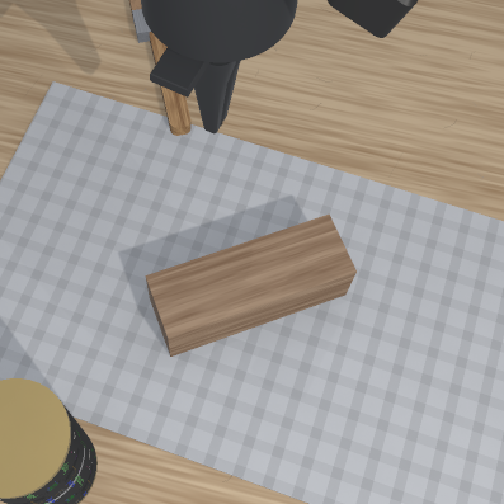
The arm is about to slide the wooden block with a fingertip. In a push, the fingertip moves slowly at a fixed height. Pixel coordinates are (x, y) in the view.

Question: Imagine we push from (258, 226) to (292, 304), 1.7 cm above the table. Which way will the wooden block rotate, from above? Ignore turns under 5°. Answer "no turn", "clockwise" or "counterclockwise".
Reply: clockwise
